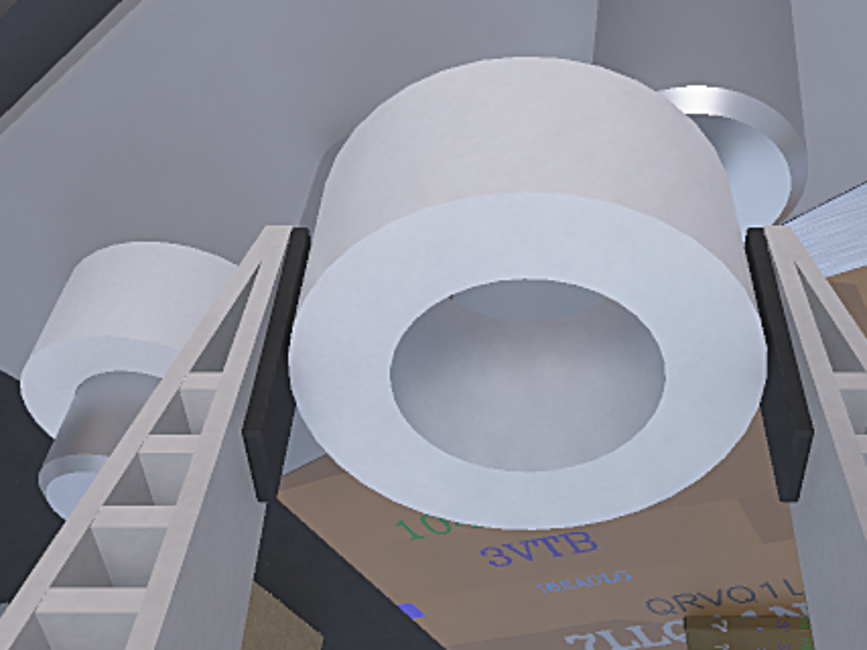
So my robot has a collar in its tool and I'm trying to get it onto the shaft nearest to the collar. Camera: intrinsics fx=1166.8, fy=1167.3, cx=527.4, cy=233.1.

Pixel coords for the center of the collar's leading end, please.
x=527, y=234

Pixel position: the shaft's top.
x=693, y=187

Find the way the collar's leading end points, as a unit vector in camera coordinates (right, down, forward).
[0.00, -0.63, 0.78]

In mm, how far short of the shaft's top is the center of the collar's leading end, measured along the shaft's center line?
8 mm

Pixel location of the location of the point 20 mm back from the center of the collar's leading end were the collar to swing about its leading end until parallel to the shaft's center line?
x=507, y=385

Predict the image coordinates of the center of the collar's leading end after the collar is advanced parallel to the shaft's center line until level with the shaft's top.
x=535, y=180

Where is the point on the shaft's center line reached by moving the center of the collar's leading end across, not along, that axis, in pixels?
x=693, y=242

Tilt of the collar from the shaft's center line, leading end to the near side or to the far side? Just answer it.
Far side

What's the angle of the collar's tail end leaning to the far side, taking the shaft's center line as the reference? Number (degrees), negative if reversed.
-6.5

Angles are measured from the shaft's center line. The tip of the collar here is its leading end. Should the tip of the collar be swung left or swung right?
It should be swung right.

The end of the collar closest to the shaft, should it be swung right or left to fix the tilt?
It should be swung right.

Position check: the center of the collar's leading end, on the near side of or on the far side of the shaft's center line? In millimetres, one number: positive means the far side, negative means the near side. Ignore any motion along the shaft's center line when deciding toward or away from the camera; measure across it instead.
0
